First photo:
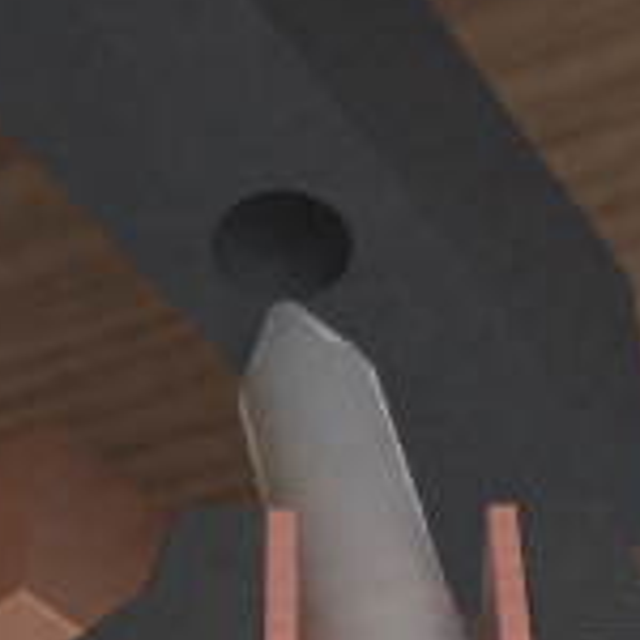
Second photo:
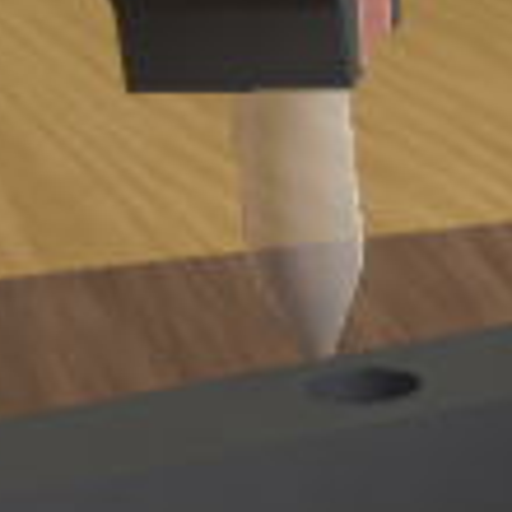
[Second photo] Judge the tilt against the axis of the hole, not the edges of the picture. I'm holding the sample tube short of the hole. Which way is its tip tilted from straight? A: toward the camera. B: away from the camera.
B

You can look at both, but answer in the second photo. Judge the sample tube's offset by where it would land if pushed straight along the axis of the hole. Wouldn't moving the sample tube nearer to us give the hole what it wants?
Yes

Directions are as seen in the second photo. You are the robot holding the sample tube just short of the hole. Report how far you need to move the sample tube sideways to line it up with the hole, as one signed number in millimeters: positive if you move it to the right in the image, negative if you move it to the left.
+4.3 mm

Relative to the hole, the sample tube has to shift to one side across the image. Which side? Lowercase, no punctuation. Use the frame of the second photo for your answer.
right

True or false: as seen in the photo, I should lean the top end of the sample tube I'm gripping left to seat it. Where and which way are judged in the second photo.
False

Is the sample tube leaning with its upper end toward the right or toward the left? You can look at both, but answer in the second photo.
Its upper end is leaning toward the left.
